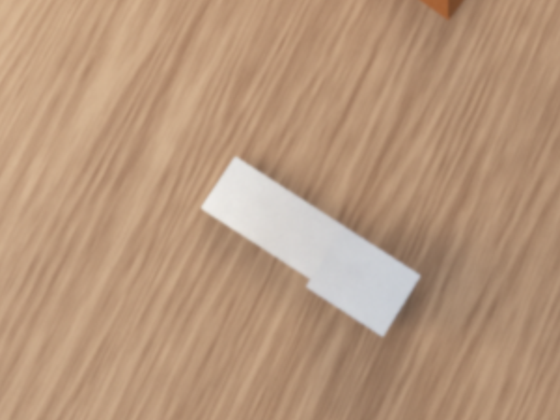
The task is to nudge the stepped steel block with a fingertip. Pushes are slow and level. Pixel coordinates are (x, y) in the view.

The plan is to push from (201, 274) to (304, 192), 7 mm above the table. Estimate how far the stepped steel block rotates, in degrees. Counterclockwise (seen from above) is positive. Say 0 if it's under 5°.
-46
